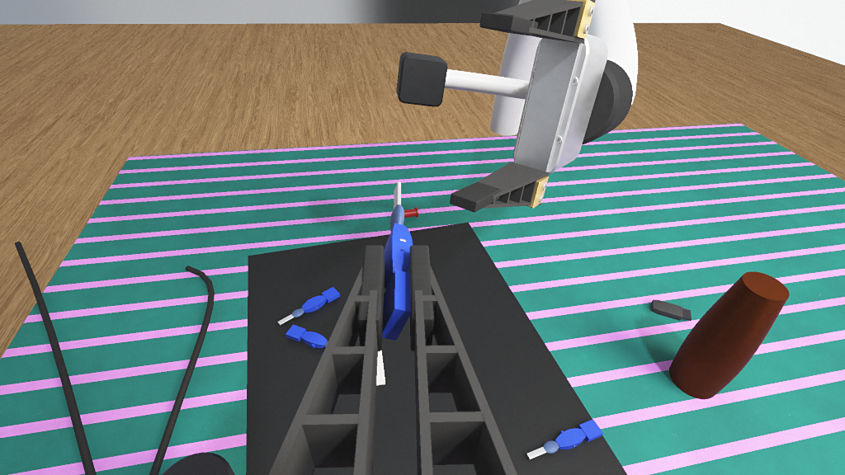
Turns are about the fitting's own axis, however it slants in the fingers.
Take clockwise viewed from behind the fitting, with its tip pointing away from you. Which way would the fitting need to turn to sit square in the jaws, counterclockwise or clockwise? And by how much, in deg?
19° counterclockwise
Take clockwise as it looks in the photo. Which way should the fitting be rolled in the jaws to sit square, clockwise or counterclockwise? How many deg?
19° counterclockwise
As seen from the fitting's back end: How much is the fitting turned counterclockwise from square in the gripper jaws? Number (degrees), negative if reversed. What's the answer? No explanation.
-19
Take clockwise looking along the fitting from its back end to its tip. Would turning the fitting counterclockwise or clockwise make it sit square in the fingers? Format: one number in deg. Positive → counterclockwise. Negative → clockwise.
19
